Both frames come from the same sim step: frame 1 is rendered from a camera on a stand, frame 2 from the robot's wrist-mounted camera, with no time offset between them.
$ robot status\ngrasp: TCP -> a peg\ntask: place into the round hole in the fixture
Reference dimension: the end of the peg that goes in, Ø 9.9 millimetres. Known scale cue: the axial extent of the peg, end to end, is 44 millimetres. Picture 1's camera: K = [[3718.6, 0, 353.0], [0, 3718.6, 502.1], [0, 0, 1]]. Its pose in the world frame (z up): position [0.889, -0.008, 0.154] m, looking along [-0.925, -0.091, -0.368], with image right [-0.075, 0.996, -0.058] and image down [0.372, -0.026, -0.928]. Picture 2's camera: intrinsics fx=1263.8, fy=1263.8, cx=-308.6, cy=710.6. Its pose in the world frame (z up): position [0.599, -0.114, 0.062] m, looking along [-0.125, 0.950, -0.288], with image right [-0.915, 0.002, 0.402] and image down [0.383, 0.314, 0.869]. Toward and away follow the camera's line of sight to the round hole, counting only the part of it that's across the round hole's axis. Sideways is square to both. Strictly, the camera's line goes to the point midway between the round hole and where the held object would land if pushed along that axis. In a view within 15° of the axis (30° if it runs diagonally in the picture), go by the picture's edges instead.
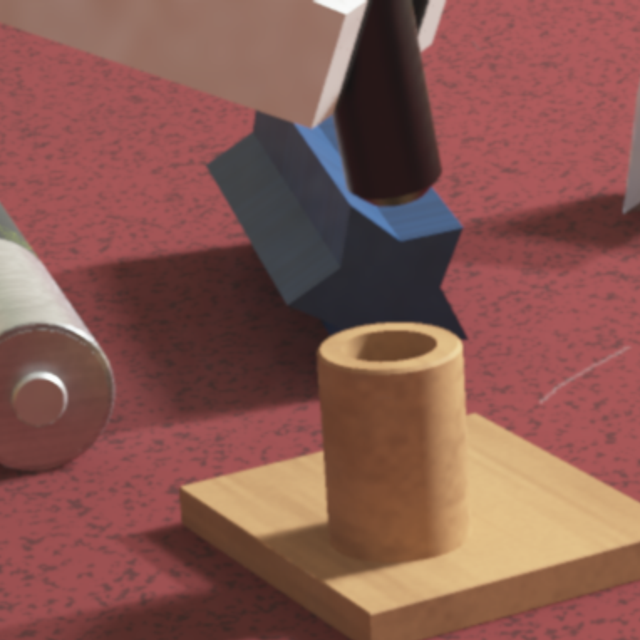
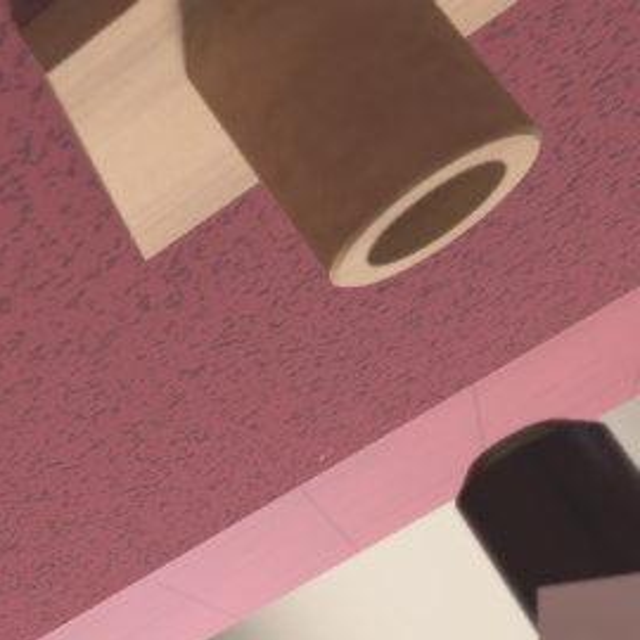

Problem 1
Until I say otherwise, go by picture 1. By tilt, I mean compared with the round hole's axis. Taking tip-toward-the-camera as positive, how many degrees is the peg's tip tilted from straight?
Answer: -7 degrees
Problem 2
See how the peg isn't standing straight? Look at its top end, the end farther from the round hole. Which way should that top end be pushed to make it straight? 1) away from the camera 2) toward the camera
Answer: 1
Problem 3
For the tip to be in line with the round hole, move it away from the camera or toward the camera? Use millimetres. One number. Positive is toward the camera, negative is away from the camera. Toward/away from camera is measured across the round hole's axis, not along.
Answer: -4
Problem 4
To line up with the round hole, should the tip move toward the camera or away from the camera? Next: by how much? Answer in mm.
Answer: away, 4 mm
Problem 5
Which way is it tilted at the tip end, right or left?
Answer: right
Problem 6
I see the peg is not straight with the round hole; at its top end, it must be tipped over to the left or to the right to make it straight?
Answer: It must be tipped to the right.
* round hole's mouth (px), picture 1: x=389, y=345
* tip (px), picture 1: x=397, y=193
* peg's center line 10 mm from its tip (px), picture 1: x=380, y=103
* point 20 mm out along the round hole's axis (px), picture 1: x=378, y=161
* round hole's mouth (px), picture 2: x=435, y=215
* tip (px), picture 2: x=516, y=449
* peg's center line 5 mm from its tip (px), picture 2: x=555, y=507
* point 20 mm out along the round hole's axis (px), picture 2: x=603, y=438
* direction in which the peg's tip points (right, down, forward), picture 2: [-0.27, -0.87, 0.40]
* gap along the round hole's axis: 18 mm
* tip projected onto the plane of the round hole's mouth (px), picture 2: x=373, y=253
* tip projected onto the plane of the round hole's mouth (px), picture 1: x=406, y=358
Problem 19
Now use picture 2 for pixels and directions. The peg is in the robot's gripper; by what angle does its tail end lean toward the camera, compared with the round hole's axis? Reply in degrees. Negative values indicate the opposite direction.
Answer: 10
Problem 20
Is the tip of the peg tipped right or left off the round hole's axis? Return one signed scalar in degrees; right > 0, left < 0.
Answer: 1
